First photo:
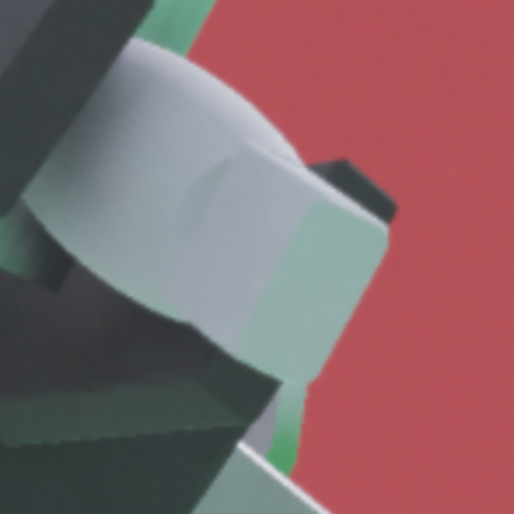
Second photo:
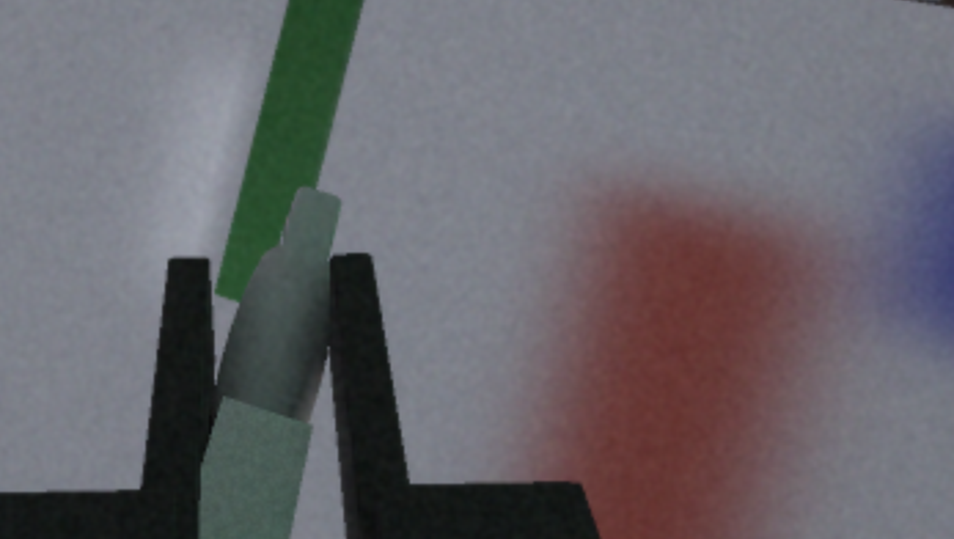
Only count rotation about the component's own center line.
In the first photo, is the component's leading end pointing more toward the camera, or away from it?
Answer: Toward

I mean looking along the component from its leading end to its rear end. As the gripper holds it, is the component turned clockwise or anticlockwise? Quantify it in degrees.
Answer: Anticlockwise, 12.5°

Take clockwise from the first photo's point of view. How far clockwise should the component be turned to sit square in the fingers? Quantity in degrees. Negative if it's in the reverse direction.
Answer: 12.5

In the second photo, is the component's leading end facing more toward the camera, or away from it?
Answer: Away
